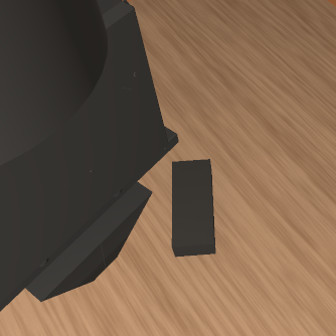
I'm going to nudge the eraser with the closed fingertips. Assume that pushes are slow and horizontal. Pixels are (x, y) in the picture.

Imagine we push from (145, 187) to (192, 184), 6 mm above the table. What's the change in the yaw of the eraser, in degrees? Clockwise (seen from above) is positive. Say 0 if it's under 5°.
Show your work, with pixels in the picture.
In the picture, it goes mostly right.
The center of mass is at (193, 206).
The push's line passes above the center of mass.
Pushing right, above the center of mass, turns it clockwise.
Answer: 32
